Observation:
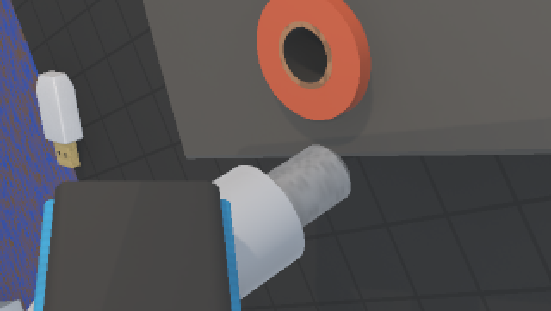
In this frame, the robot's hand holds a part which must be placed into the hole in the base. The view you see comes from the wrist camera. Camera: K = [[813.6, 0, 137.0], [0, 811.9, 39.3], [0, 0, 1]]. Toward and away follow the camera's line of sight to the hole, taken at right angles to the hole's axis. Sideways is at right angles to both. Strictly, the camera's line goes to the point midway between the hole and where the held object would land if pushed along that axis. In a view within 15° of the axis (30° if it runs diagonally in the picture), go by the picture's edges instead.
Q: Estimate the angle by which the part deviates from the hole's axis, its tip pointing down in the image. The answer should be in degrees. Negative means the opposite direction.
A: -7
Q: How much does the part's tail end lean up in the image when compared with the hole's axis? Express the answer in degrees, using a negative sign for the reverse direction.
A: -7
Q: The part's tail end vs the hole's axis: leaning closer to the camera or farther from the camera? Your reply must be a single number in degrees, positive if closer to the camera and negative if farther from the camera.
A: -10
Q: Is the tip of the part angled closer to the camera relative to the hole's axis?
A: yes
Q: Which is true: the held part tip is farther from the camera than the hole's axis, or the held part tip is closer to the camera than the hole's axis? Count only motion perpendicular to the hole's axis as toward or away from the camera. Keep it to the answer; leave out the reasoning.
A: closer
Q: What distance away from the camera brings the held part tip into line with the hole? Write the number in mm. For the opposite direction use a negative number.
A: 5.2
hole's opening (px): (304, 55)
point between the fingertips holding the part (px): (137, 258)
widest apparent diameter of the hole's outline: 58 px
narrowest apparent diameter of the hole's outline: 41 px
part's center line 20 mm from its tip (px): (235, 232)
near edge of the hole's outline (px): (323, 45)
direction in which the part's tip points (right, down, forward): [0.81, -0.40, 0.43]
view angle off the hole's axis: 45 deg
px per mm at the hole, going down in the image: 5.9
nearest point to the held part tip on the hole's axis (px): (265, 69)
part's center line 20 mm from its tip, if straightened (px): (239, 213)
